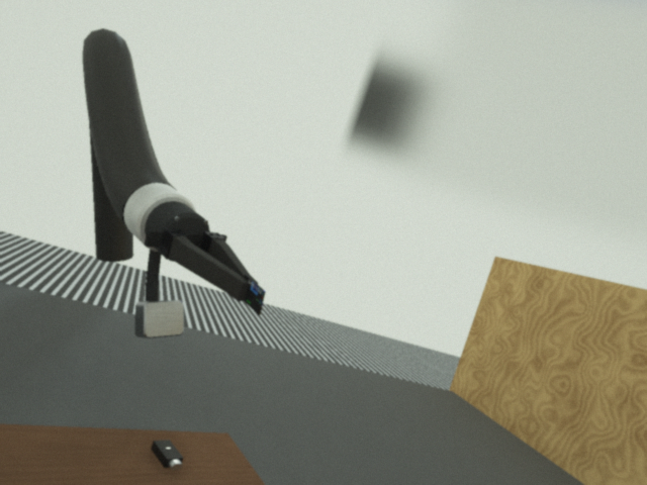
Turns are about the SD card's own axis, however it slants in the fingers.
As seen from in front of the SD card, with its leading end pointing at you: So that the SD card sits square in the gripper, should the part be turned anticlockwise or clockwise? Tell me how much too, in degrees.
8 deg clockwise
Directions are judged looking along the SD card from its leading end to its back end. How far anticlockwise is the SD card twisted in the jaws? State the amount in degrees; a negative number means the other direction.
8
